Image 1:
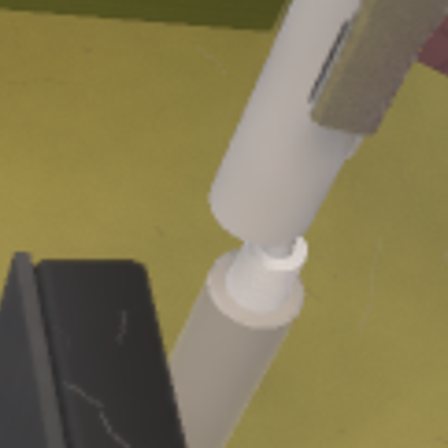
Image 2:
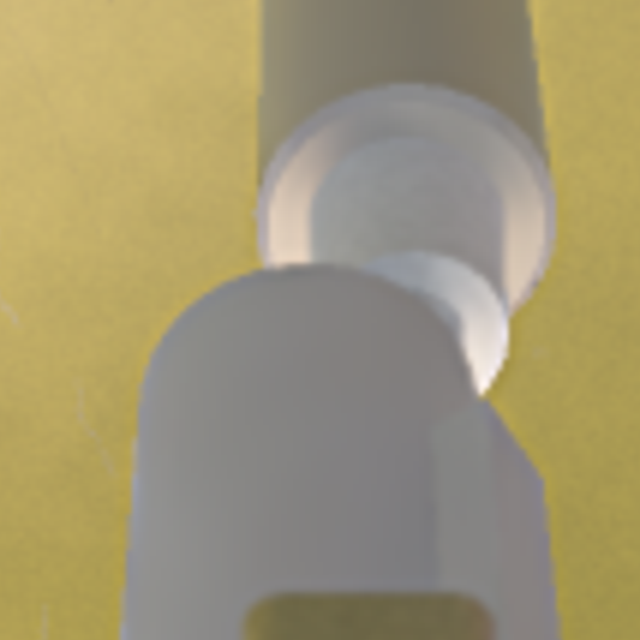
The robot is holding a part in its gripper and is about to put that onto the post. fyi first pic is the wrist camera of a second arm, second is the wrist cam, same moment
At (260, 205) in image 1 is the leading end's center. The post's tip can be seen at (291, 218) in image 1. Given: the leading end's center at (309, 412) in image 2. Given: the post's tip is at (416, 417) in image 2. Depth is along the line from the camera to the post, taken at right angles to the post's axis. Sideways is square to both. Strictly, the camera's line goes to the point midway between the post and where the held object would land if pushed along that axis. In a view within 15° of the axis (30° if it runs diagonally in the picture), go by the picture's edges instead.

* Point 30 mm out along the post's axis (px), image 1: (358, 88)
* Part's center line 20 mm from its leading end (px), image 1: (301, 120)
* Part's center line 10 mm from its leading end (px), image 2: (309, 534)
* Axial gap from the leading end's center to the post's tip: 0.6 mm
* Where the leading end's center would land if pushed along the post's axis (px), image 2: (309, 404)
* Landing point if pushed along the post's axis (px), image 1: (259, 207)
